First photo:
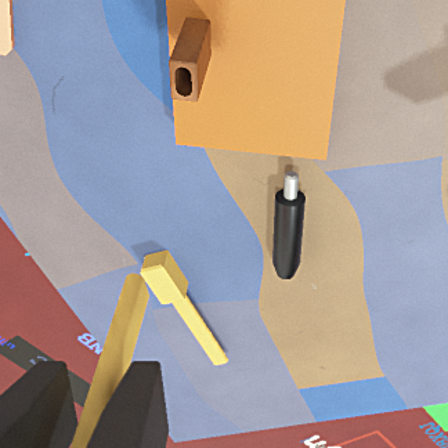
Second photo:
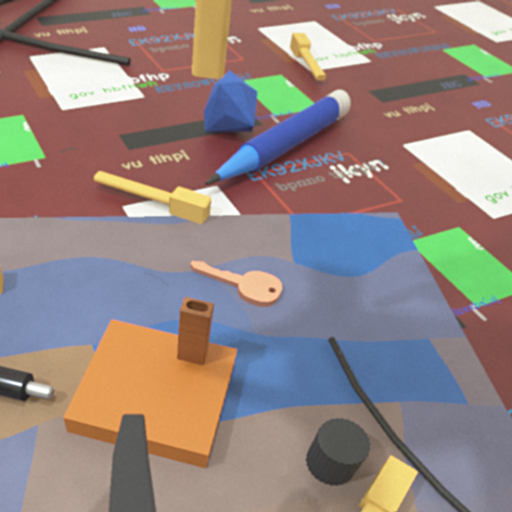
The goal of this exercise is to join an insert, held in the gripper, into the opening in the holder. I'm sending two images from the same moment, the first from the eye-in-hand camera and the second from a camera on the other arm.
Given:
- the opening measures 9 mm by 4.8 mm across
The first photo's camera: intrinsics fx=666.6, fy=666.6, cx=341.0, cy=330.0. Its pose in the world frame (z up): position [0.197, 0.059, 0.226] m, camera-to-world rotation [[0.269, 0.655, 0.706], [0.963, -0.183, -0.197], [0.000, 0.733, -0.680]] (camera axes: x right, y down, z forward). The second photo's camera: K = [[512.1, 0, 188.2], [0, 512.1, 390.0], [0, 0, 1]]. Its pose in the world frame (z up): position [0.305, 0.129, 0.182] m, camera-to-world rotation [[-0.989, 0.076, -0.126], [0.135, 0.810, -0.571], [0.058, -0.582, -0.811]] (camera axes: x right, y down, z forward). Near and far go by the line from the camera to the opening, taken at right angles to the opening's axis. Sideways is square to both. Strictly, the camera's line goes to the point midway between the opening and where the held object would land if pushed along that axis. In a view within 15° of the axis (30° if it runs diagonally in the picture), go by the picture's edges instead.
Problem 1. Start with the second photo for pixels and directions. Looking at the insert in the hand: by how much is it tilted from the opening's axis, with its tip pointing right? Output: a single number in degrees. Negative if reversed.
0

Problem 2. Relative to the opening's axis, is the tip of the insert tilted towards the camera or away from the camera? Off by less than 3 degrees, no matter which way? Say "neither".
neither

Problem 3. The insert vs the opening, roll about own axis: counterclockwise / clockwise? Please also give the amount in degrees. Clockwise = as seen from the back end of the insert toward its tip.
Counterclockwise, 7 degrees

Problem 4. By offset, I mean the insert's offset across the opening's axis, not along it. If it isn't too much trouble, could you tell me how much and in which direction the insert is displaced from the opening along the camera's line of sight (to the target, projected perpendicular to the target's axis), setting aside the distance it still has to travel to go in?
3 mm toward the camera

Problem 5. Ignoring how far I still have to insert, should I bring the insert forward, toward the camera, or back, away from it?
I should bring it back.

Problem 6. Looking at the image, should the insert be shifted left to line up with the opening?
No

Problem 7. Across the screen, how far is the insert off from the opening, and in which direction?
3 mm to the left

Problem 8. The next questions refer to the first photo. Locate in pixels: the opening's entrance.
(183, 82)

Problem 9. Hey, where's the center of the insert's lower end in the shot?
(137, 287)

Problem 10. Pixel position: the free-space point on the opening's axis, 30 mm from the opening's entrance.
(164, 137)

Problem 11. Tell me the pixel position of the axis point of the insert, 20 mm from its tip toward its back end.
(115, 360)

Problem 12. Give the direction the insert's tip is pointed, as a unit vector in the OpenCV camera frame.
[0.00, -0.73, 0.68]

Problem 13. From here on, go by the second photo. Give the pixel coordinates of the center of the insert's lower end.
(207, 74)

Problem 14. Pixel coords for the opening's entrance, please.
(197, 306)

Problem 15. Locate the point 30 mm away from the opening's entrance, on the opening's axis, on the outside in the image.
(203, 242)

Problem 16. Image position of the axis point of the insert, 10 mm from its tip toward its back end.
(211, 27)

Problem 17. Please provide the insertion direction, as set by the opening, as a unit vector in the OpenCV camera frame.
[-0.06, 0.58, 0.81]

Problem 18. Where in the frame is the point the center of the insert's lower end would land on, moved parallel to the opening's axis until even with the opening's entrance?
(188, 311)

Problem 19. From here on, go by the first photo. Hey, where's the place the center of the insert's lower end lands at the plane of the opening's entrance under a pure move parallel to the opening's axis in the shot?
(196, 91)
